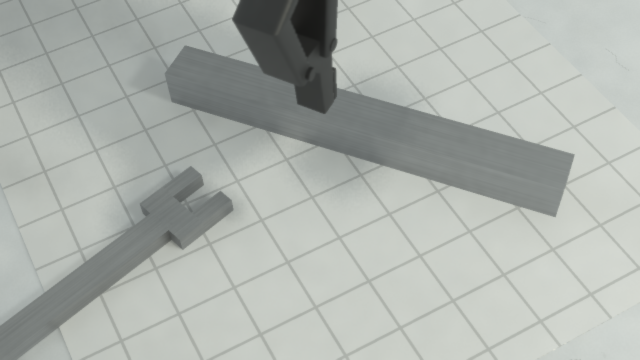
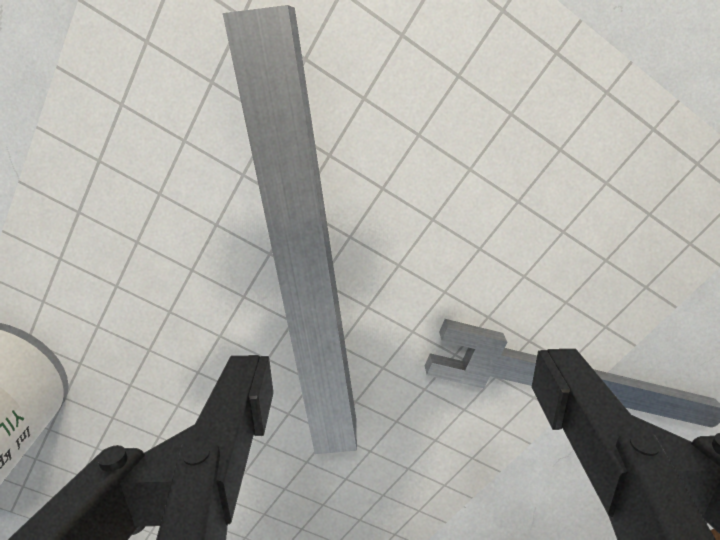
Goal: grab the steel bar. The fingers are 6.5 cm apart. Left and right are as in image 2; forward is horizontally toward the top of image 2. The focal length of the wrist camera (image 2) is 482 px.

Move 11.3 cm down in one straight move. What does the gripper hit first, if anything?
The steel bar

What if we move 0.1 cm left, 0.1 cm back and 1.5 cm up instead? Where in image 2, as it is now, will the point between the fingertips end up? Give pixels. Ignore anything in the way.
(404, 415)

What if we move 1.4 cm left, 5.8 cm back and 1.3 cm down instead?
(348, 490)

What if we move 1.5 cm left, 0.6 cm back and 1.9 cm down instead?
(345, 344)

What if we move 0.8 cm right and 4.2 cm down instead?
(416, 289)

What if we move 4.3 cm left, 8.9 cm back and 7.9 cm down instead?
(291, 416)

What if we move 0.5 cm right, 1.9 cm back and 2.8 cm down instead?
(407, 363)

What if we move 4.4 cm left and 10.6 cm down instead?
(282, 220)

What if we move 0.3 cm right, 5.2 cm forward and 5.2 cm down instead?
(403, 117)
